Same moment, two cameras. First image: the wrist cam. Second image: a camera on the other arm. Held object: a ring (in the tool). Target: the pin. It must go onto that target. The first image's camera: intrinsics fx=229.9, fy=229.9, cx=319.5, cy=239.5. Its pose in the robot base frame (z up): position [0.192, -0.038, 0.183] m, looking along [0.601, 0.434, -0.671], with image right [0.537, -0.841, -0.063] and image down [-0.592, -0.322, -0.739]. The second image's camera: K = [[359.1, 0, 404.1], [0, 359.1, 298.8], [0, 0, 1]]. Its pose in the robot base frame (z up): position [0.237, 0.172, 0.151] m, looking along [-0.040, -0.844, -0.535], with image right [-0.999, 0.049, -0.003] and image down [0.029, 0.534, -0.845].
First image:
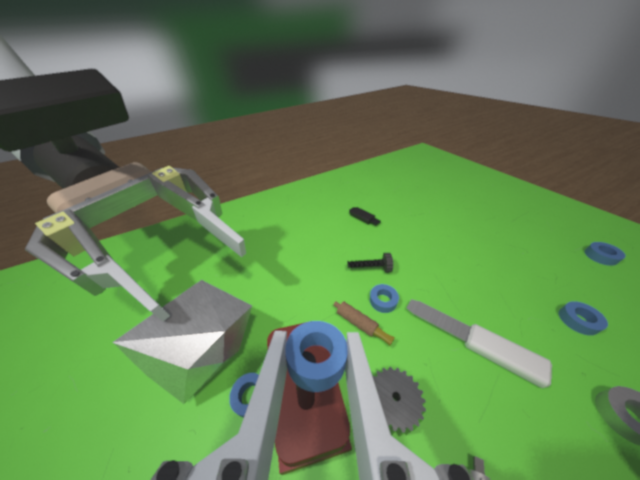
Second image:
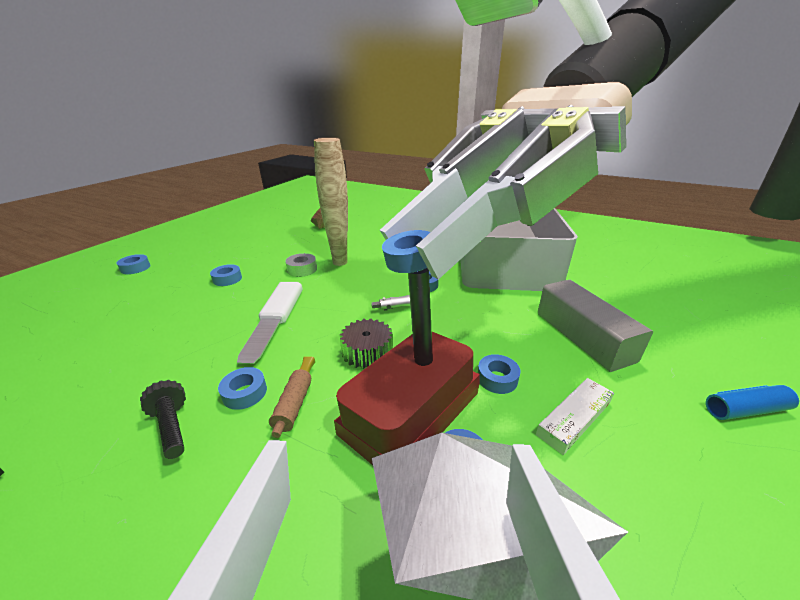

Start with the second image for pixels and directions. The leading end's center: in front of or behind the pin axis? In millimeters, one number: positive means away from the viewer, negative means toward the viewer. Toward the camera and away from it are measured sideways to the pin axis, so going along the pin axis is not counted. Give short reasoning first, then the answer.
The second image: leading end at (411, 259), pin at (418, 269)
The first image: leading end at (316, 359), pin at (304, 362)
Let g be the gap along the axis, d the offset away from the second image's camera, and s the offset to the right in the second image
s ≈ -3.1 mm
In the second image it looks 5.7 mm out along the axis: 0.91 g + 0.41 d = 5.7
In the first image it looks 0.7 mm out along the axis: 0.36 g - 0.61 d - 0.71 s = 0.7
Solving: g = 4.1 mm, d = 4.9 mm
=> 4.9

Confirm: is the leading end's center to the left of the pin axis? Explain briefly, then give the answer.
Leading end at (411, 259), pin at (418, 269)
Gap along the axis ≈ 4.1 mm
Pushed straight on, it lands at (412, 266)
Its miss has a component of 5.6 px to the left
Scale that way ≈ 1.81 px/mm
Offset = 5.6 / 1.81 = 3.1 mm
=> yes

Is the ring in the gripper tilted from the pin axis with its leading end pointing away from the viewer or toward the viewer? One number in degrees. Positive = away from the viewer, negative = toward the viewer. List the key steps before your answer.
Leading end at (411, 259)
10 mm back along its center line: (408, 243)
If it were straight, that would be at (410, 242)
The difference has a component of 0.6 px toward the viewer
At about 0.64 px/mm, that's 0.6 / 0.64 = 0.9 mm
Its tail end leans asin(0.9 / 10) = 5° that way, so its leading end points away from the viewer
=> 5
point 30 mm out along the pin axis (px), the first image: (303, 333)
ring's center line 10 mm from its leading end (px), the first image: (316, 348)
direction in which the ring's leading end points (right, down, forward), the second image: [0.19, 0.81, 0.55]
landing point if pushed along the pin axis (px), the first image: (316, 363)
